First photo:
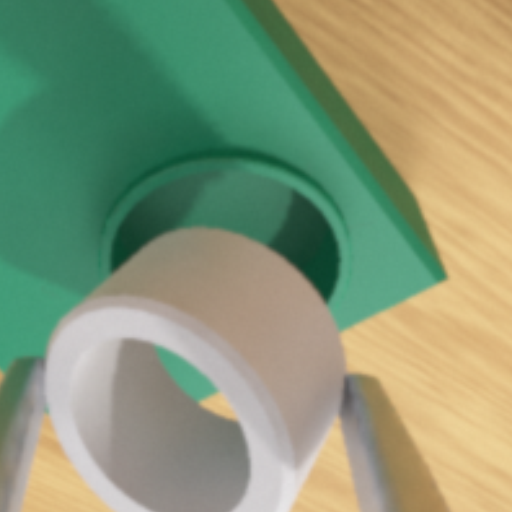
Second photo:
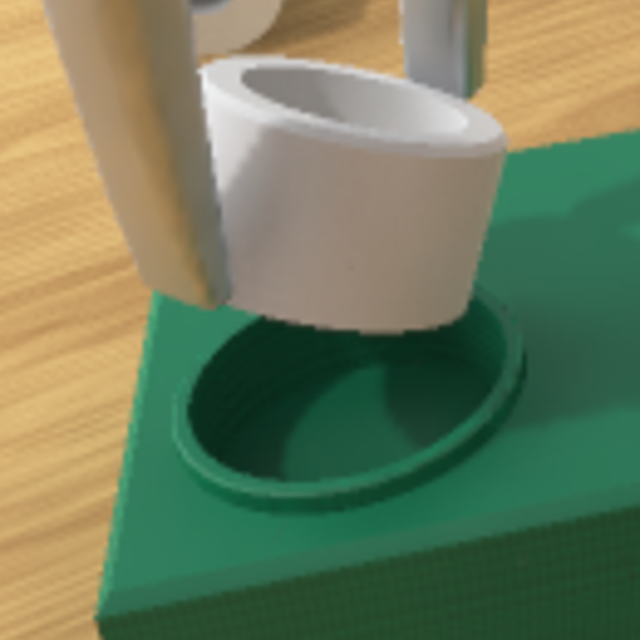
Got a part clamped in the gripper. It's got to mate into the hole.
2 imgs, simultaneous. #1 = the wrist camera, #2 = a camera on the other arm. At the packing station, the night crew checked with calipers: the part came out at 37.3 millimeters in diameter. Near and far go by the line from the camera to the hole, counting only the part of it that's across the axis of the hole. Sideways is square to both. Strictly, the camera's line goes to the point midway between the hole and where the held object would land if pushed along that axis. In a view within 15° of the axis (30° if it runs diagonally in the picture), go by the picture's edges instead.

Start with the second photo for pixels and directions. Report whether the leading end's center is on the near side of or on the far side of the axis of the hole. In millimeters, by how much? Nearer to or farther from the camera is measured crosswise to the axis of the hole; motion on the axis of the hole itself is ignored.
far side, 1.9 mm

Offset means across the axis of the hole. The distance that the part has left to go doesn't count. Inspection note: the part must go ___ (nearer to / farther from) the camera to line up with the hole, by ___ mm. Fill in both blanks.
Nearer to, 1.9 mm

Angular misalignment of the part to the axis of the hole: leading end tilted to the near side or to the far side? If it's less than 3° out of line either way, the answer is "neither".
near side

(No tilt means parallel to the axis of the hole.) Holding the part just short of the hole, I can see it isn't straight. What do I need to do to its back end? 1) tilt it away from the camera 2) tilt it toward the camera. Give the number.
2

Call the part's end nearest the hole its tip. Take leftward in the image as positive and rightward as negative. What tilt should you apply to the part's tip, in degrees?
-25°

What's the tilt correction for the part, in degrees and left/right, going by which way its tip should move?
25° right
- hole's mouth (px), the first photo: [224, 267]
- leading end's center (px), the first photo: [225, 342]
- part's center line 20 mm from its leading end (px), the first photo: [160, 425]
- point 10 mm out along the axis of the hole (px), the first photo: [226, 310]
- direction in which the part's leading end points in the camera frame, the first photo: [0.50, -0.28, 0.82]
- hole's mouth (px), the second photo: [349, 372]
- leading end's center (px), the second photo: [312, 272]
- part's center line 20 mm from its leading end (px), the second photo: [352, 110]
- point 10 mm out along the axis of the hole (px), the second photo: [335, 305]
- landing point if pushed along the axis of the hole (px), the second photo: [332, 367]
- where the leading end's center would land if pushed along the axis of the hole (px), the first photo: [223, 280]
